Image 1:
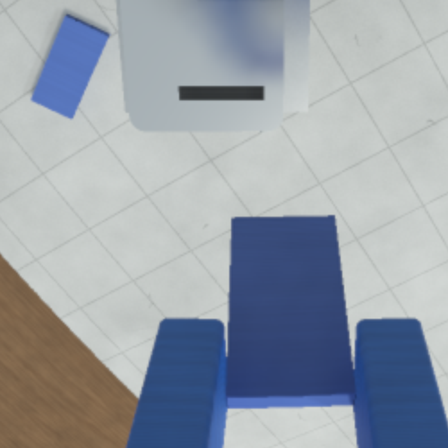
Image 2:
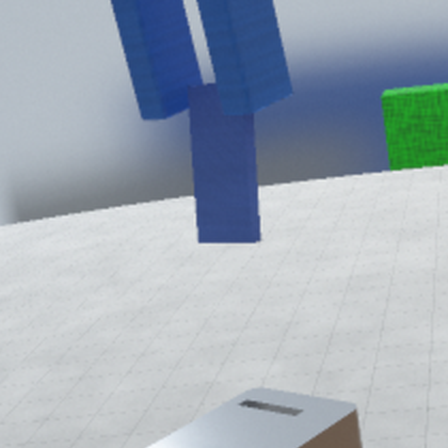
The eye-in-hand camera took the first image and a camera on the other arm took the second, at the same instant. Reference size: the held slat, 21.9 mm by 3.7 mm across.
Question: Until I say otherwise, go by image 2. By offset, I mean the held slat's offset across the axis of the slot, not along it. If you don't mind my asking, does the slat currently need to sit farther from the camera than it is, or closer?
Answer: closer
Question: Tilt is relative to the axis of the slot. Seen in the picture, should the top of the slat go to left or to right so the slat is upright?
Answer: left
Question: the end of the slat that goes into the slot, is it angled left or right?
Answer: left
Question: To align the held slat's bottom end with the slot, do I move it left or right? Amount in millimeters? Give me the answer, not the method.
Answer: right, 3.3 mm
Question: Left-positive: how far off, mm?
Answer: 3.3 mm
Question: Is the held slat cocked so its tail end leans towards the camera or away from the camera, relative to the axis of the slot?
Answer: away
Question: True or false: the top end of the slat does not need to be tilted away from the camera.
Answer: True
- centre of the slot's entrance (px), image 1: (221, 92)
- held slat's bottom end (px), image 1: (283, 222)
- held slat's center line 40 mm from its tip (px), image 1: (289, 374)
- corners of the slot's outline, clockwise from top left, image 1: (178, 86), (264, 85), (264, 100), (179, 100)
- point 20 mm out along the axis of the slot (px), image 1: (215, 125)
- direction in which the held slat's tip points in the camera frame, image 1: [-0.04, -0.63, 0.78]
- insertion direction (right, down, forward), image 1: [-0.02, -0.50, 0.87]
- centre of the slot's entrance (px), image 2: (270, 407)
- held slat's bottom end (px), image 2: (228, 242)
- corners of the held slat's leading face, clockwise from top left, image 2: (197, 242), (206, 241), (261, 241), (252, 243)
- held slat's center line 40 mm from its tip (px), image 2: (220, 103)
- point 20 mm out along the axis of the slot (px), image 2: (258, 341)
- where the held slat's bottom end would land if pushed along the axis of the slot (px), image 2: (254, 386)
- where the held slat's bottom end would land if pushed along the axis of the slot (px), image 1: (282, 130)
